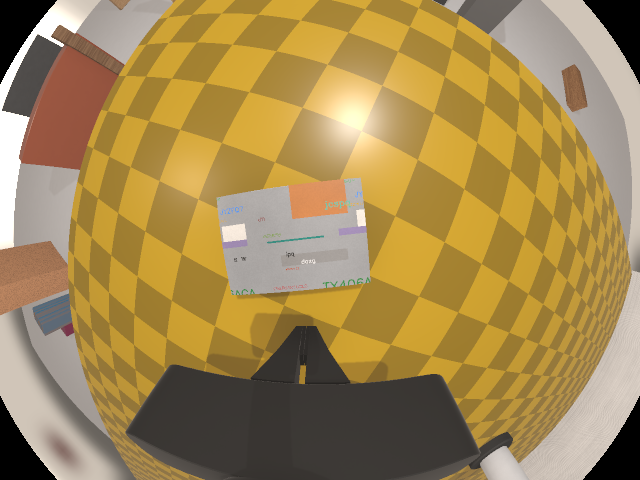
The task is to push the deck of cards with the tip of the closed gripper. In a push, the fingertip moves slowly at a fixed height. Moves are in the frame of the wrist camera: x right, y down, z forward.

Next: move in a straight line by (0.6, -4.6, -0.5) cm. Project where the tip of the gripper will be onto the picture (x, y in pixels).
(315, 266)

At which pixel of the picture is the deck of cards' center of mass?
(293, 238)

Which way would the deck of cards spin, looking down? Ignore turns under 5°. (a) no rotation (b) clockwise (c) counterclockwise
c

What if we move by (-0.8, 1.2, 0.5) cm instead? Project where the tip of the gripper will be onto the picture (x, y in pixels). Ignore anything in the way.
(296, 343)
